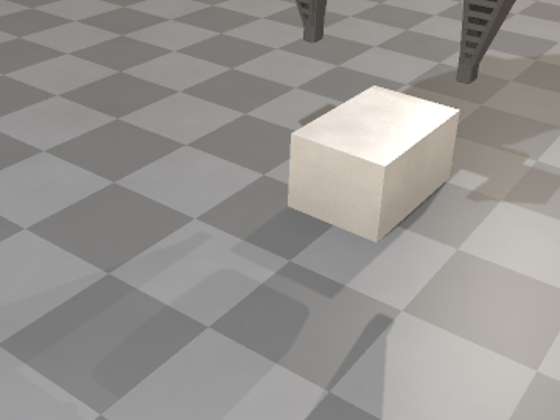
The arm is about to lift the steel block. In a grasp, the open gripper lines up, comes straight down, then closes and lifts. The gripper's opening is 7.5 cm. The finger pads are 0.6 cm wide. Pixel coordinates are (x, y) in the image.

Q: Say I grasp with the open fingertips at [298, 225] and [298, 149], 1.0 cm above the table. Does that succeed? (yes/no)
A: no
